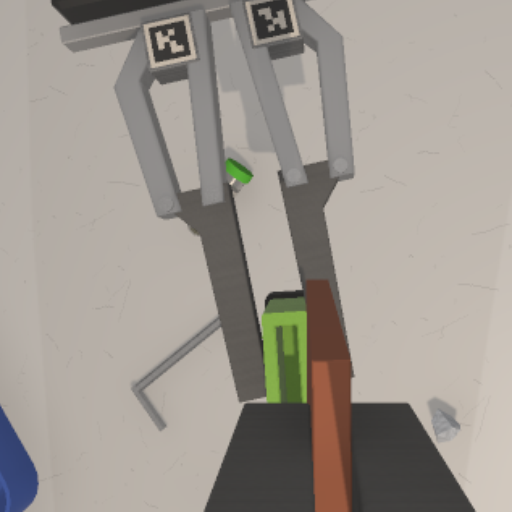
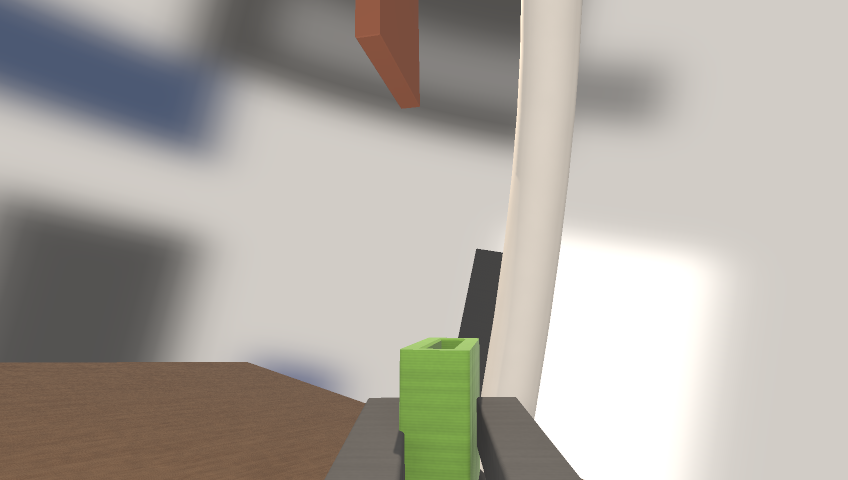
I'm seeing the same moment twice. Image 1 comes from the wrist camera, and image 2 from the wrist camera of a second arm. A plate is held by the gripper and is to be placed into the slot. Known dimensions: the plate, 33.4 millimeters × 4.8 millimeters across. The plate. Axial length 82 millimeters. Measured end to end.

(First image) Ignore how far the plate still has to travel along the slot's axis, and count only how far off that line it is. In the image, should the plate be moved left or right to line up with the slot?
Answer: Left

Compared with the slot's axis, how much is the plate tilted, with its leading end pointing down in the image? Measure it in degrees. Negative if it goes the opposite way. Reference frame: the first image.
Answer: -1.5

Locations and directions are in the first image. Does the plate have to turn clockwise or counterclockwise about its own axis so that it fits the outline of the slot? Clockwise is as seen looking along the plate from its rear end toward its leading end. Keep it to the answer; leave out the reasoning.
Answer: Counterclockwise

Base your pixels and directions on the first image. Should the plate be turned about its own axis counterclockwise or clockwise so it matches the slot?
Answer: Counterclockwise

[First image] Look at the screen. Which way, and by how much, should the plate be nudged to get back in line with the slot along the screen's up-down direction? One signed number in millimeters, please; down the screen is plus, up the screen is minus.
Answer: +19.6 mm

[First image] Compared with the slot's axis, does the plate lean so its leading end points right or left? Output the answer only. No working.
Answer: Left

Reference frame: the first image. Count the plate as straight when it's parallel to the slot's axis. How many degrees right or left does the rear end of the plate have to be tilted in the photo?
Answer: 1.6° left.
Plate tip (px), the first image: (317, 355)
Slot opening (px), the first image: (290, 387)
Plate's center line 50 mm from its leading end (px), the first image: (324, 422)
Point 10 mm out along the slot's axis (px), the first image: (288, 395)
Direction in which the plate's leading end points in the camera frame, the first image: [0.01, 0.06, 1.00]
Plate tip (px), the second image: (392, 77)
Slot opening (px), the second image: (445, 342)
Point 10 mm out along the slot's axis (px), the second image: (445, 300)
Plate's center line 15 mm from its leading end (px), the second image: (391, 14)
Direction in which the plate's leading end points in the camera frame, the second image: [0.02, 0.99, -0.16]
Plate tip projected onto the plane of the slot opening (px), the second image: (387, 348)
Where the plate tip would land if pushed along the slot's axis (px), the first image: (318, 317)

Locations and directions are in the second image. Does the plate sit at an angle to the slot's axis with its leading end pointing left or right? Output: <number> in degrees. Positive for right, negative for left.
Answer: 1.3

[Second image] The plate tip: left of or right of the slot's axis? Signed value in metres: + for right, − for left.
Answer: -0.0126

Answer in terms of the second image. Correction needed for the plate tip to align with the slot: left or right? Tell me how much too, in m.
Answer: Right, 0.0126 m
